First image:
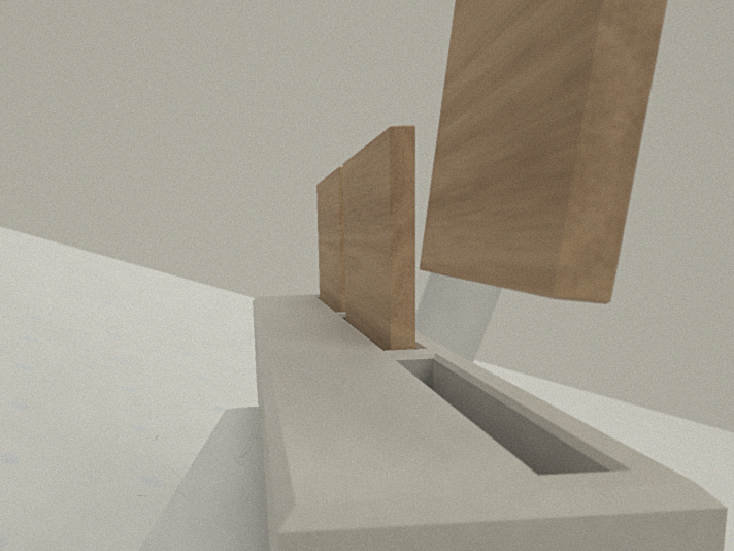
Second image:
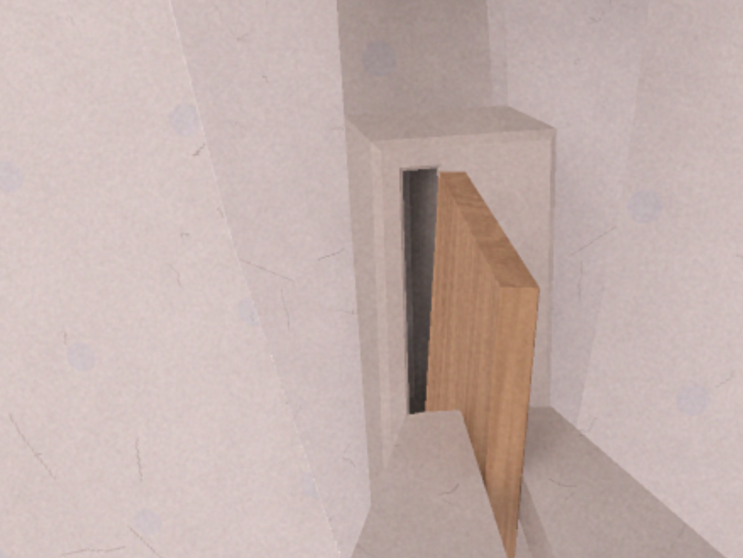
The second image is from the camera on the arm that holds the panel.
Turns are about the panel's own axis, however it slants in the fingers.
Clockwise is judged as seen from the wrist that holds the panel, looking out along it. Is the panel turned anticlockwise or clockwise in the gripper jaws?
Clockwise
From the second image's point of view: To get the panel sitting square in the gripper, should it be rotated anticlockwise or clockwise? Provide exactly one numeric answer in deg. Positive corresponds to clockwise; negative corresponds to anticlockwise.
-4
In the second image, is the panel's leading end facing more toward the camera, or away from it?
Away
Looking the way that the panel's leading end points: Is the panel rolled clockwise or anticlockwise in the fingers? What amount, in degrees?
4° clockwise
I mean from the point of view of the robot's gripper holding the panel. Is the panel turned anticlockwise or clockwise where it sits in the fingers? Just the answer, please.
Clockwise
